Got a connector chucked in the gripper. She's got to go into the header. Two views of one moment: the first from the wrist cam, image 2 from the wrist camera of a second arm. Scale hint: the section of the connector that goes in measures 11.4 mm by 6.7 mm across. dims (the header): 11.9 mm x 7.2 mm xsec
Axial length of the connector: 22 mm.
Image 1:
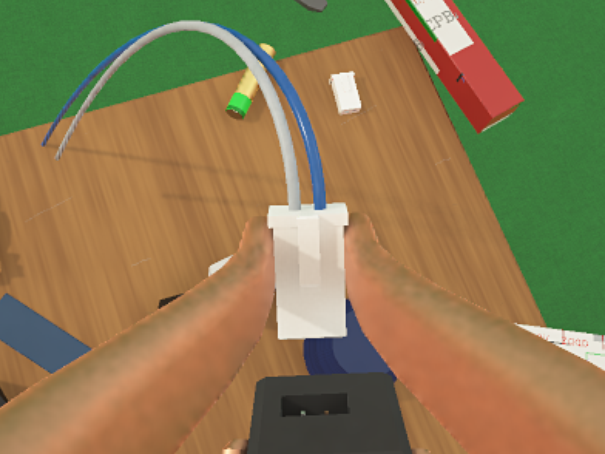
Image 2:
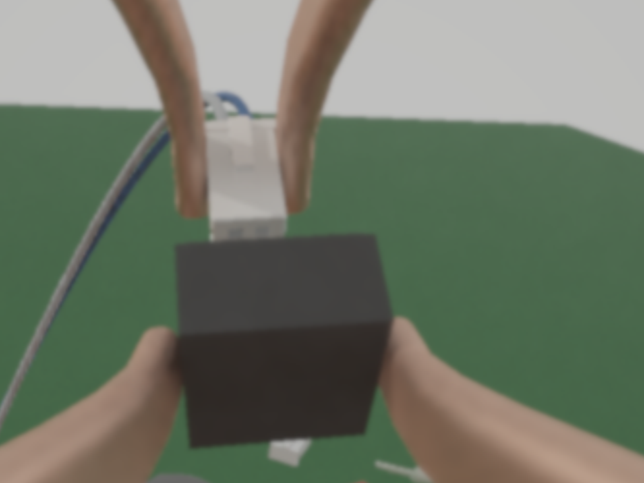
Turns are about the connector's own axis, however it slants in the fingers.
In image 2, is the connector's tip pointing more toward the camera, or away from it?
Toward
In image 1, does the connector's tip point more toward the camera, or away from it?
Away
